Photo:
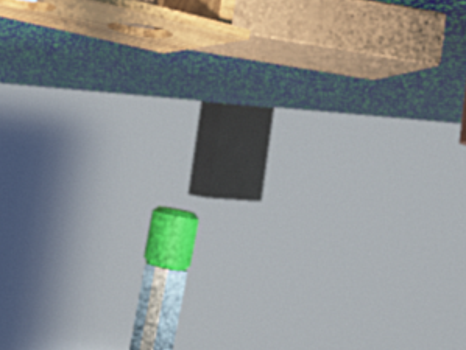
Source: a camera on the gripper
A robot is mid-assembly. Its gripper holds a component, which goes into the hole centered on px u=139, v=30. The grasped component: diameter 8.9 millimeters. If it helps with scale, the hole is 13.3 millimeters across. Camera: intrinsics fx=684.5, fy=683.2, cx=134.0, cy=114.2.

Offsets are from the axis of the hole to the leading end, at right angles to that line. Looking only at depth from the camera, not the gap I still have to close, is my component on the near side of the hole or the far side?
It's on the near side.

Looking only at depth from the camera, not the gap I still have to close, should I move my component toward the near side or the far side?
Toward the far side.

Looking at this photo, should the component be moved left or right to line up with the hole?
It should be moved left.

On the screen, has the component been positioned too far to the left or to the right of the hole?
It has been positioned too far to the right.

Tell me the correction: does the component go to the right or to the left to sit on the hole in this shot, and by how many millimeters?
To the left, 12.0 millimeters

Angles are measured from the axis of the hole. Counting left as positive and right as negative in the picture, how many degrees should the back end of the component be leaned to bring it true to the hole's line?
-2°

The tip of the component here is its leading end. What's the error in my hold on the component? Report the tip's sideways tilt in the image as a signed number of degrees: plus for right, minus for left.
2°
